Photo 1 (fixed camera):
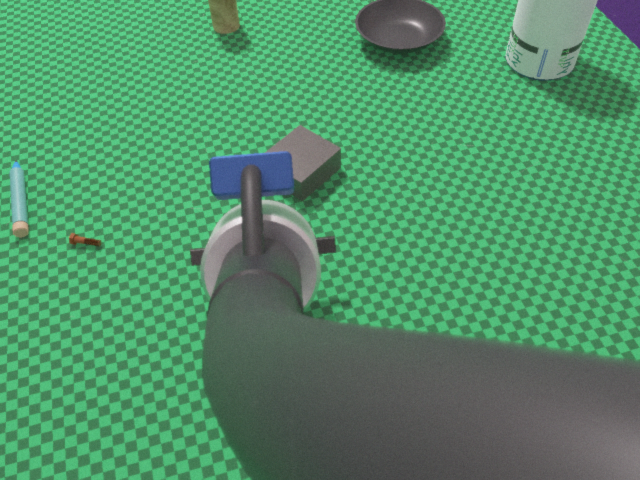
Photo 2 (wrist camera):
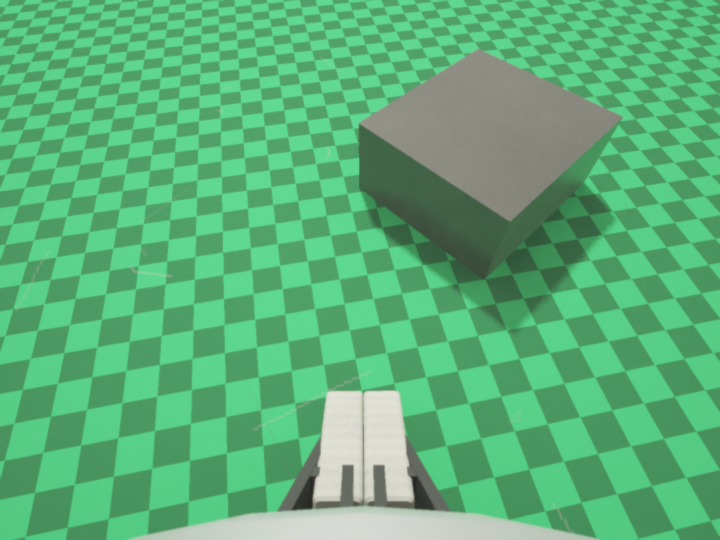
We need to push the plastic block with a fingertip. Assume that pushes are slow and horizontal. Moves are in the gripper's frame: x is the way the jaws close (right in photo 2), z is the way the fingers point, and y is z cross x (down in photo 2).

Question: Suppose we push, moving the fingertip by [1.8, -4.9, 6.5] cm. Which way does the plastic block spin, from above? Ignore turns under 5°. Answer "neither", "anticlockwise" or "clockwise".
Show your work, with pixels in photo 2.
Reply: The push goes from [363, 403] to [414, 158].
In photo 2, it goes mostly up.
The center of mass is at [480, 155]. Projected to the push's height, it's at [475, 173].
The push's line passes left of the center of mass.
Pushing up, left of the center of mass, turns it clockwise.
Answer: clockwise
